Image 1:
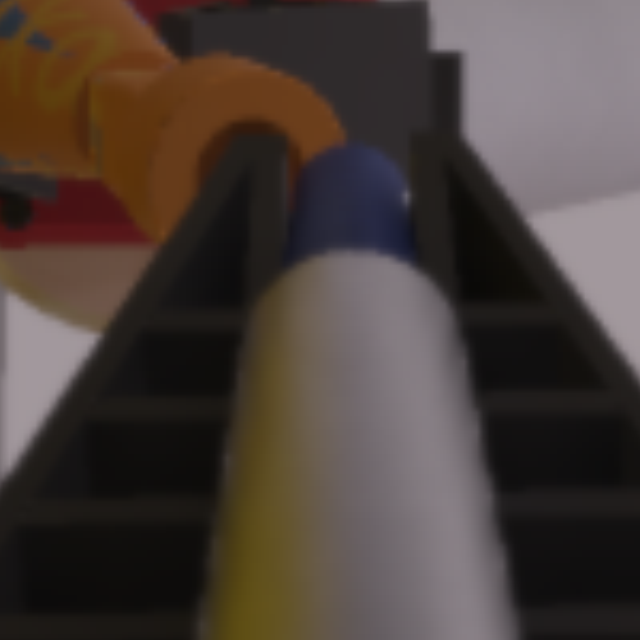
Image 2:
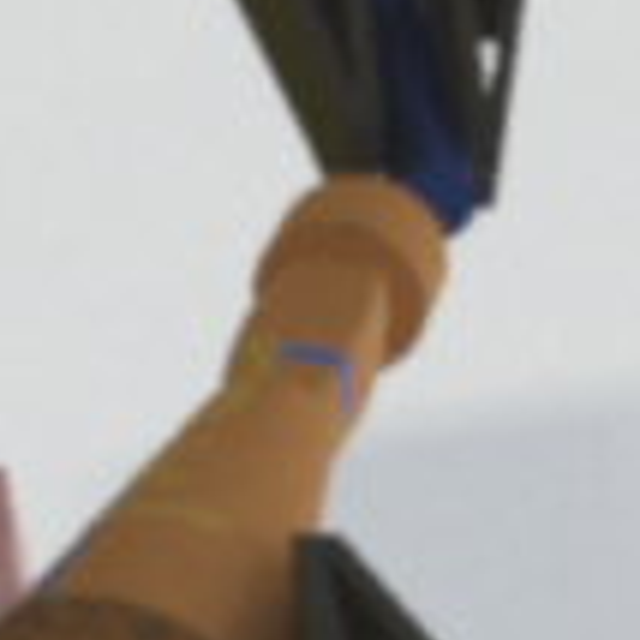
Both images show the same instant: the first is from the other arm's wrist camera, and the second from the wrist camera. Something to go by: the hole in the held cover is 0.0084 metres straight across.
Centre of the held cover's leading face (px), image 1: [250, 175]
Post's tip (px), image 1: [349, 200]
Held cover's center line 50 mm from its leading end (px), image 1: [75, 83]
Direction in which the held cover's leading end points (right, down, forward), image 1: [0.34, 0.13, -0.93]
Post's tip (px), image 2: [434, 205]
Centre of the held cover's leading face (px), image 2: [363, 252]
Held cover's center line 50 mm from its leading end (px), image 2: [190, 584]
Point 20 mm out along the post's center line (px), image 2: [464, 319]
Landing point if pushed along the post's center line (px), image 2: [355, 215]
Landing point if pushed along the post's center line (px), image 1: [246, 193]
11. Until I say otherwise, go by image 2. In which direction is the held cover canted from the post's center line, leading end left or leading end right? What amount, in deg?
Right, 20°
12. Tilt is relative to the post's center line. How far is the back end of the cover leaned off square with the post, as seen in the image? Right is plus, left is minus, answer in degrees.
-20°
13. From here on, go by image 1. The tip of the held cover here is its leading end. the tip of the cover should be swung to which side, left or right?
left
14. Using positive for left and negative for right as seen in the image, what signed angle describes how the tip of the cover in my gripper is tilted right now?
-20°
